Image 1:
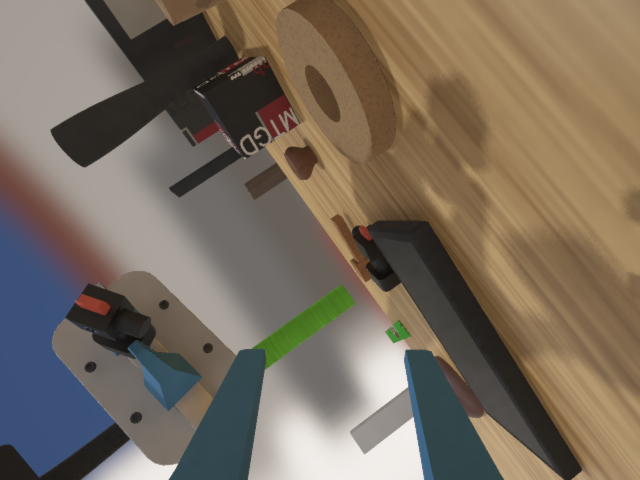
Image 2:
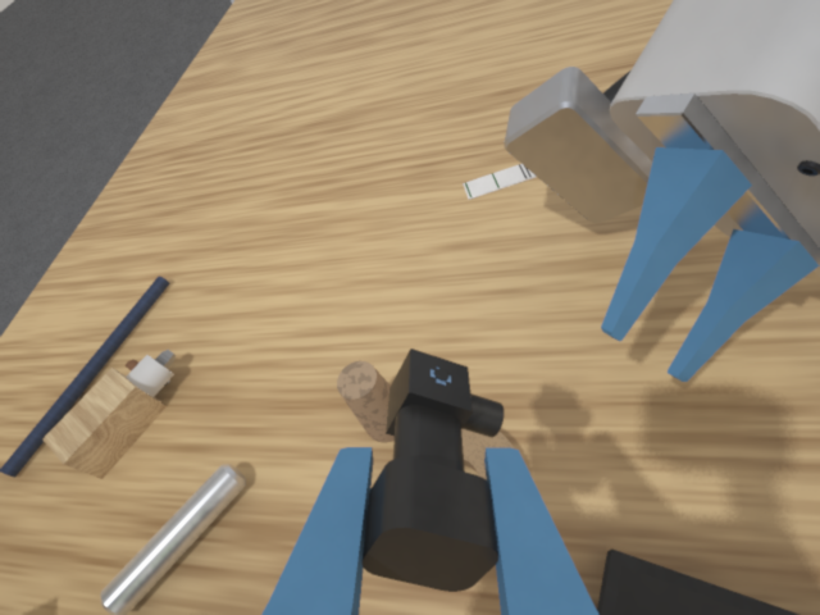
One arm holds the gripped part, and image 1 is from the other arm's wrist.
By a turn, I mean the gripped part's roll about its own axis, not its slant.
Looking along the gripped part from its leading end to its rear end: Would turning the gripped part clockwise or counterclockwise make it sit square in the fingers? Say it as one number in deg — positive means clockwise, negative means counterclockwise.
+23

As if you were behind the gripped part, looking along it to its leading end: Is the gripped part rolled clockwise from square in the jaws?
Yes

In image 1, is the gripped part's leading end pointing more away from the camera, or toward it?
Toward

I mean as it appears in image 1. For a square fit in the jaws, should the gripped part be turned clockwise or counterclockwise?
Clockwise
